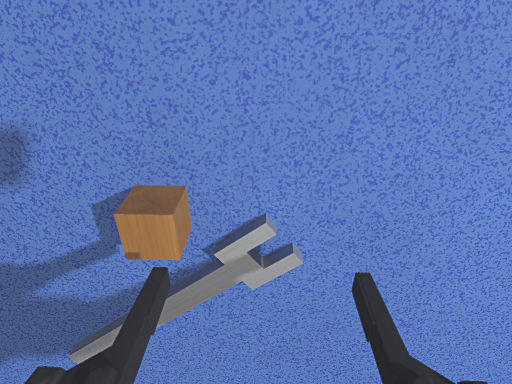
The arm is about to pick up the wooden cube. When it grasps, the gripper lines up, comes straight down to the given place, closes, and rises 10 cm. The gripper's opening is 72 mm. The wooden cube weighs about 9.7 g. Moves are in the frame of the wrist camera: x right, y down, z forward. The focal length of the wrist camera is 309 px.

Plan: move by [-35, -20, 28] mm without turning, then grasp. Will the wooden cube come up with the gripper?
Yes.
